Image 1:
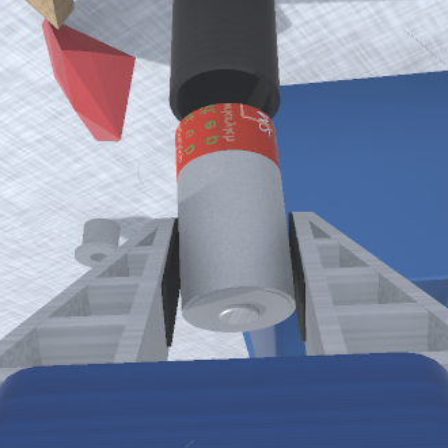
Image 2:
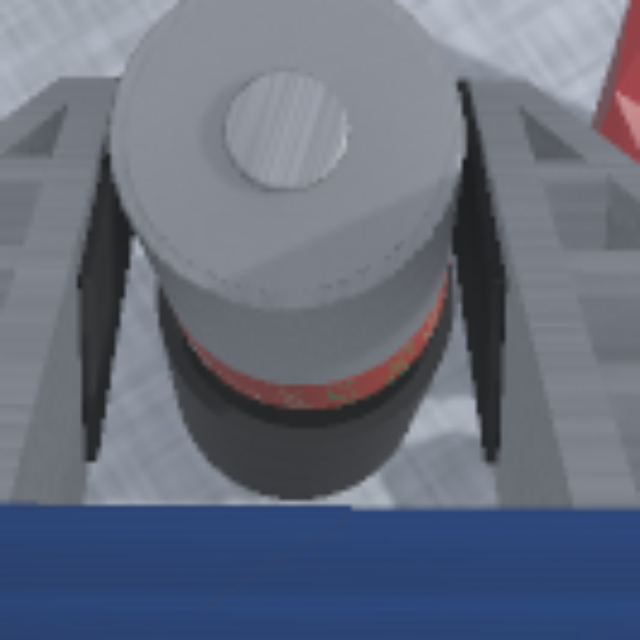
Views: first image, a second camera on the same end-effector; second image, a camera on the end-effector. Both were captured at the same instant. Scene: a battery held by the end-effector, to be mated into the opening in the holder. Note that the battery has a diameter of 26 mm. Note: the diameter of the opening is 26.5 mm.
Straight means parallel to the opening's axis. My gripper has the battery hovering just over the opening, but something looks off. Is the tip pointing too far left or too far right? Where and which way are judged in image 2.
Too far right.
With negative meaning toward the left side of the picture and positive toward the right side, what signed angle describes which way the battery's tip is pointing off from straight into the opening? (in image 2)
+3°
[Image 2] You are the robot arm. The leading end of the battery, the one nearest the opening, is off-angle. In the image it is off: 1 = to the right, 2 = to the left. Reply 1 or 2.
1
